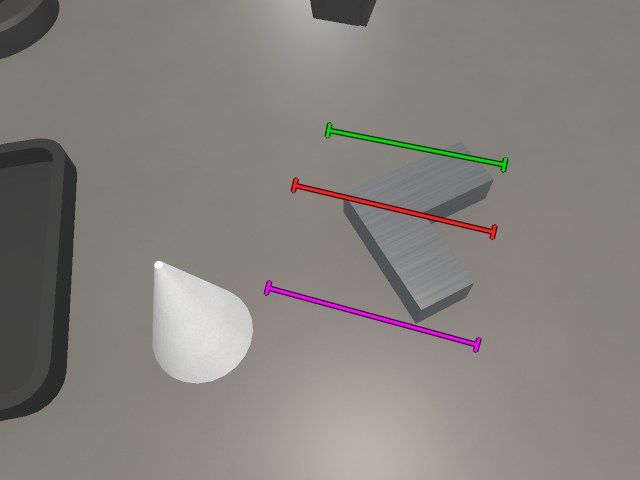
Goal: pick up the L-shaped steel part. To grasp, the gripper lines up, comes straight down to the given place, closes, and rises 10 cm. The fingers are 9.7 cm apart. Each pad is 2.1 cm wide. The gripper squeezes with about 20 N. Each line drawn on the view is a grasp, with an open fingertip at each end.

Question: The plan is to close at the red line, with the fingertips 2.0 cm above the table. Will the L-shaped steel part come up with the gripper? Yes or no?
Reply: No
